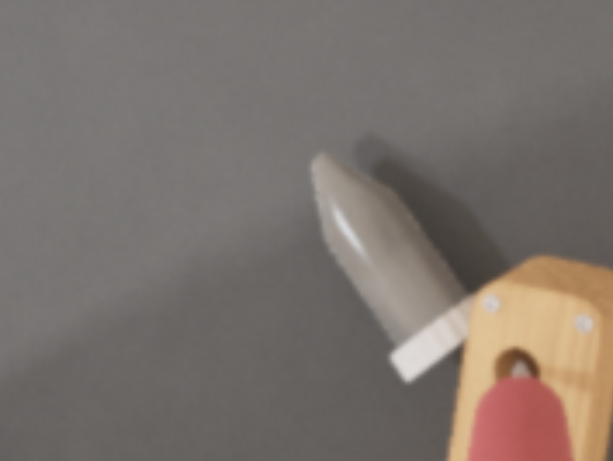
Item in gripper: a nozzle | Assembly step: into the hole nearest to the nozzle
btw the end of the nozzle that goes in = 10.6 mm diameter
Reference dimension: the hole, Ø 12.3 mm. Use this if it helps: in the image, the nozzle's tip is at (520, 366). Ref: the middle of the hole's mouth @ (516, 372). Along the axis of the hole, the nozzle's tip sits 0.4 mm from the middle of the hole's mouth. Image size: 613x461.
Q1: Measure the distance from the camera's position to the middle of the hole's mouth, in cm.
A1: 20.8 cm
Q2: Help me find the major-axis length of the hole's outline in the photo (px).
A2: 51 px
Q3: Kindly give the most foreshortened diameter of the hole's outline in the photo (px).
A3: 47 px
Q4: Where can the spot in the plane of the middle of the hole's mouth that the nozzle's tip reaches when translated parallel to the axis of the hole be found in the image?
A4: (521, 365)
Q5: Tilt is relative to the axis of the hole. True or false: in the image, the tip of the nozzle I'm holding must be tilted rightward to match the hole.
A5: True
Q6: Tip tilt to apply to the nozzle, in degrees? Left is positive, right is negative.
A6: -15°
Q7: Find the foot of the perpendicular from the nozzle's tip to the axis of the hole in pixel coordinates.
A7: (516, 372)
